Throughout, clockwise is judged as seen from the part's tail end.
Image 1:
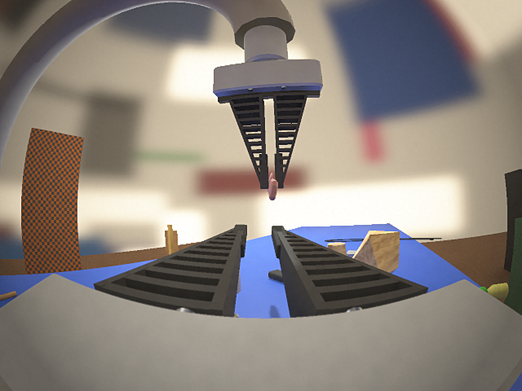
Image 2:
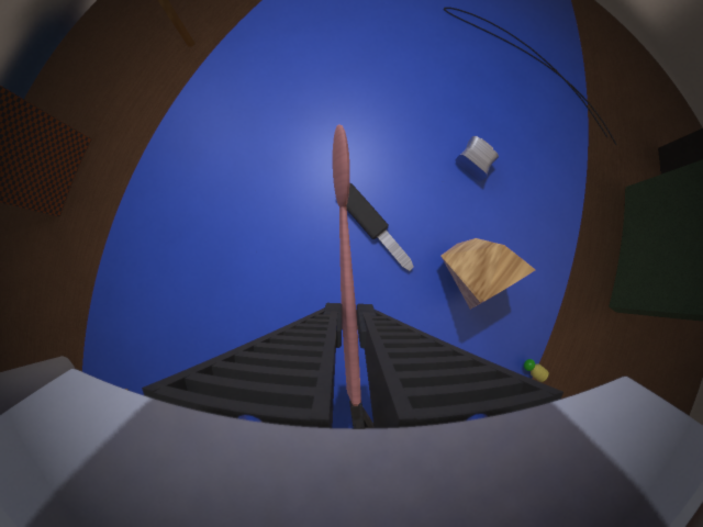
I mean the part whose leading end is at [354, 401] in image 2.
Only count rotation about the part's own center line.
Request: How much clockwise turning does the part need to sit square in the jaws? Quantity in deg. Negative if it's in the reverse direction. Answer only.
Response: 12
